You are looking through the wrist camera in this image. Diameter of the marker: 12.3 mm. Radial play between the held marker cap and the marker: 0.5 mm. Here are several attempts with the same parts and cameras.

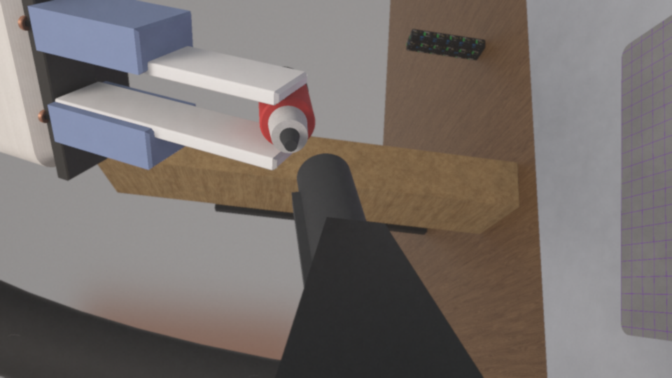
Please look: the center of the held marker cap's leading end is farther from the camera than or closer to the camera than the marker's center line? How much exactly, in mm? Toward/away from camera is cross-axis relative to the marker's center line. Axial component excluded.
Farther, 11.9 mm
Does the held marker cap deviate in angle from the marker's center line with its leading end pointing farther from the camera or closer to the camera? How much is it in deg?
Closer, 2°
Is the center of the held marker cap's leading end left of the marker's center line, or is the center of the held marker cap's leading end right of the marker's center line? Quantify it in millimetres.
Right, 7.8 mm

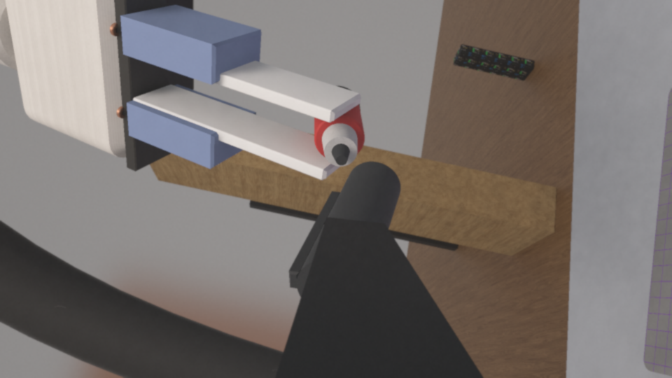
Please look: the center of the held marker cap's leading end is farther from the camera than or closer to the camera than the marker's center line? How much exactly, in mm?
Farther, 3.0 mm
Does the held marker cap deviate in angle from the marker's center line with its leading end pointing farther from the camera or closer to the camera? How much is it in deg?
Farther, 4°
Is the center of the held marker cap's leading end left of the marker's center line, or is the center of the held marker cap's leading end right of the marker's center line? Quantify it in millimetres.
Right, 9.1 mm

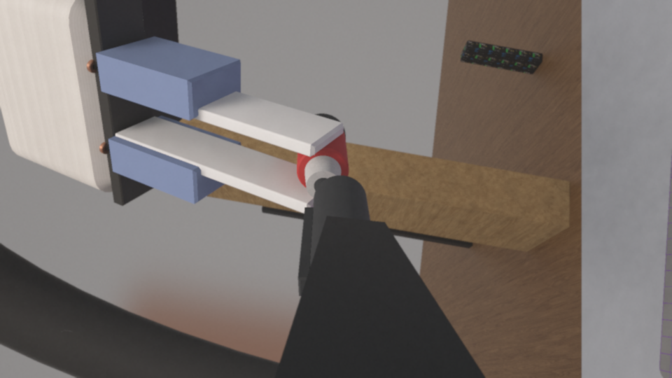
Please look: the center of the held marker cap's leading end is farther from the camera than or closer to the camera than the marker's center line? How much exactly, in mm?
Farther, 0.8 mm
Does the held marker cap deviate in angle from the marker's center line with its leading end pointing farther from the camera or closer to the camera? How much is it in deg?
Farther, 9°
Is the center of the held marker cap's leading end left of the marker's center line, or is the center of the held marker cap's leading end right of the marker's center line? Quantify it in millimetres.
Right, 5.1 mm

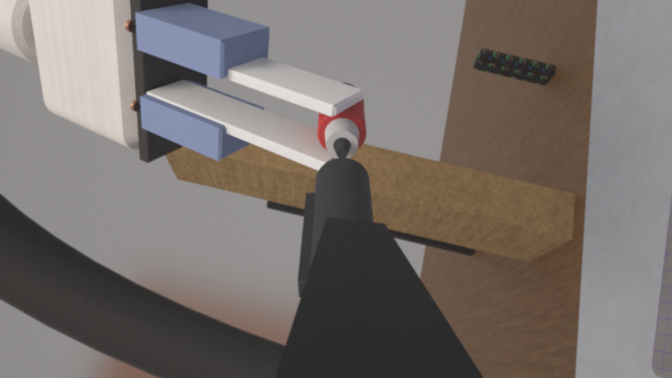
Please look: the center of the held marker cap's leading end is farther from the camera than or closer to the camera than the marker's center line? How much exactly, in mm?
0.0 mm
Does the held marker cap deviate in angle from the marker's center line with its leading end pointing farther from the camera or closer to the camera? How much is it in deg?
0°
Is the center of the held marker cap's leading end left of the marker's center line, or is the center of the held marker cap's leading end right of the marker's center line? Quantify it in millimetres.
0.0 mm

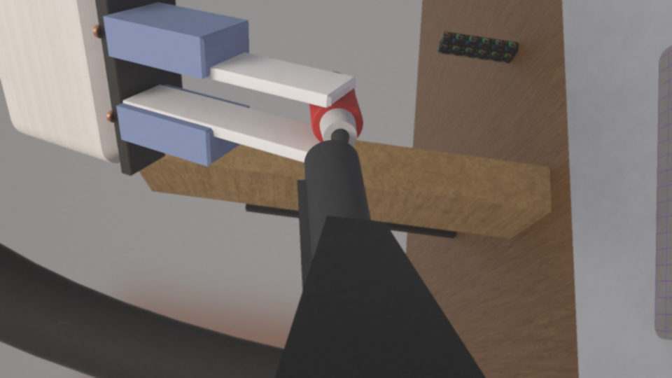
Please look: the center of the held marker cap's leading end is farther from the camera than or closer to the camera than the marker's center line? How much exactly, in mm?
Closer, 1.0 mm
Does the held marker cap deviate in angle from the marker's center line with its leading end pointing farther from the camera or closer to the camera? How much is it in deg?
Closer, 9°
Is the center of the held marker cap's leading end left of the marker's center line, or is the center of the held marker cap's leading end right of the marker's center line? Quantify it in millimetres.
Left, 4.0 mm

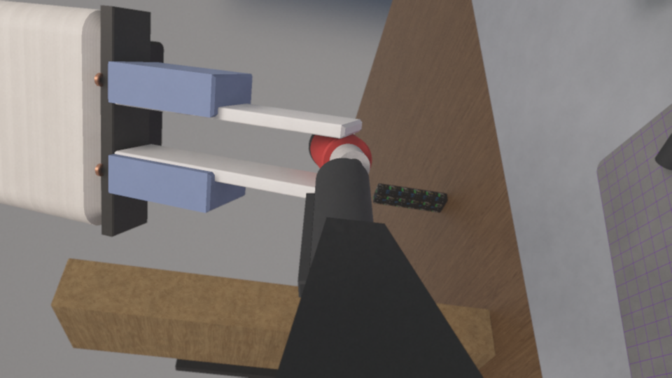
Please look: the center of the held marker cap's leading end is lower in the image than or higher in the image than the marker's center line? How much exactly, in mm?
Lower, 1.7 mm
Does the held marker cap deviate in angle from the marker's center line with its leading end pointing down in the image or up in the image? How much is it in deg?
Up, 16°
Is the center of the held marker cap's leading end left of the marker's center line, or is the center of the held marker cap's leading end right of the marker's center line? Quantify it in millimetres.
Left, 5.7 mm
